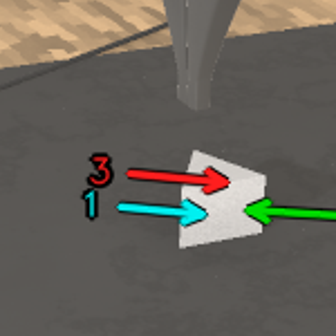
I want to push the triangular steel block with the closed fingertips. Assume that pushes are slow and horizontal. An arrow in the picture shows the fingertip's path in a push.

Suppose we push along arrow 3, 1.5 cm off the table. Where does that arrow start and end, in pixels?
From (130, 173) to (225, 182)

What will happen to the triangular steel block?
It slides, and turns clockwise by about 50° (seen from above).
